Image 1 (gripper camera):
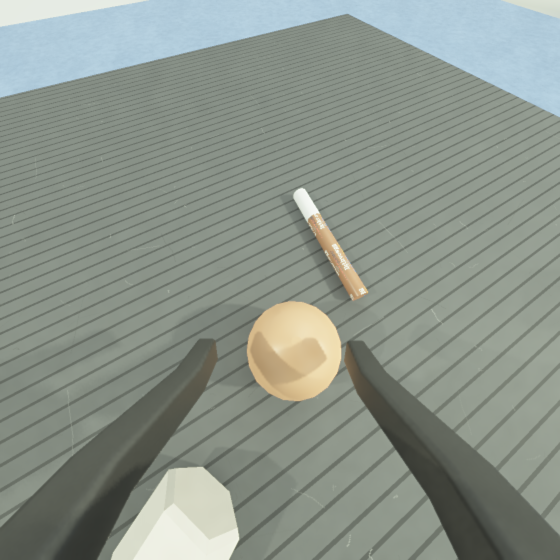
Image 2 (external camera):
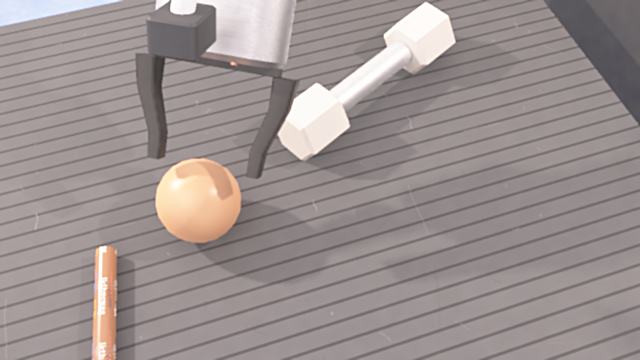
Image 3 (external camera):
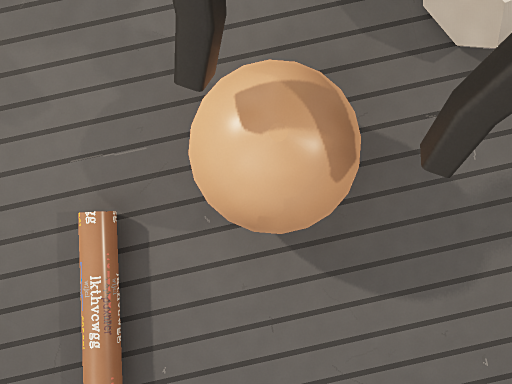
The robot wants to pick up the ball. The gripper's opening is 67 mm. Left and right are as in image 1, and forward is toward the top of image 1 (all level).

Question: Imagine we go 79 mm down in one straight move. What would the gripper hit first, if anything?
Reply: The ball
